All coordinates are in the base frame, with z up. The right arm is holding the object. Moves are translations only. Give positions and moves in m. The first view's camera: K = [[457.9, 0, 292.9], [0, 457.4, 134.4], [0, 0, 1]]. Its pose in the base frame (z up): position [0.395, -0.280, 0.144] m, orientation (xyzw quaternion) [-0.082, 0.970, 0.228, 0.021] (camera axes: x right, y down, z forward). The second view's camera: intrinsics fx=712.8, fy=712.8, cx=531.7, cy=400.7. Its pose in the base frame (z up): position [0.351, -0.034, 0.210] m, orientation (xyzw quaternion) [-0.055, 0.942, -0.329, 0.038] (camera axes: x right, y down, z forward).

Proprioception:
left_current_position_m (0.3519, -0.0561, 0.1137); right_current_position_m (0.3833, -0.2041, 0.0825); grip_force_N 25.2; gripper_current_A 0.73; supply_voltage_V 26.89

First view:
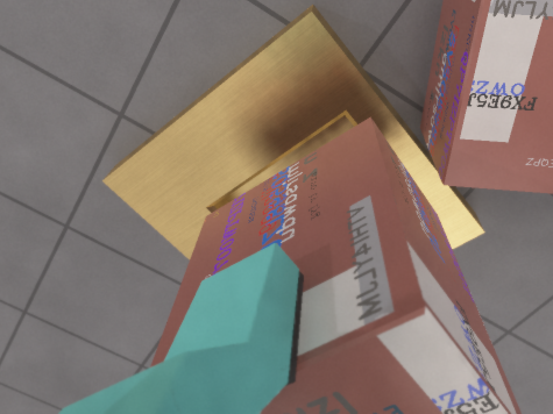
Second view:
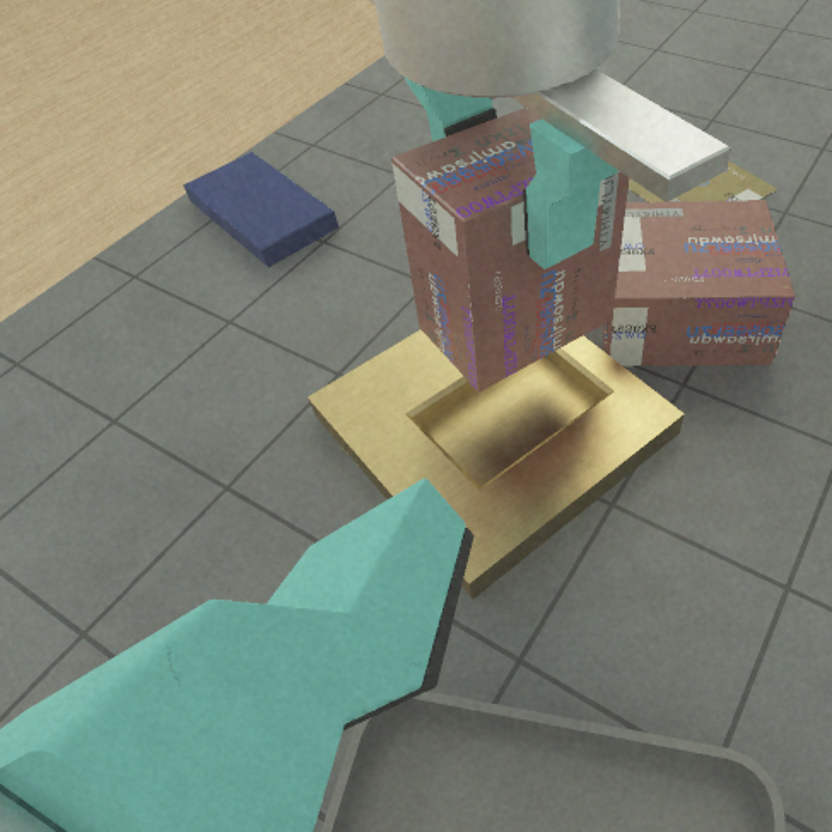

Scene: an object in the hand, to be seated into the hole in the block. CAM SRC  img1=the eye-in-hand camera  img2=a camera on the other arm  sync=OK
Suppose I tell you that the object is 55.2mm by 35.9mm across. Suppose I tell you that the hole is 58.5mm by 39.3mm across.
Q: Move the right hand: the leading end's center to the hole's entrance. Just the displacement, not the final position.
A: (0.0014, 0.0144, -0.0246)
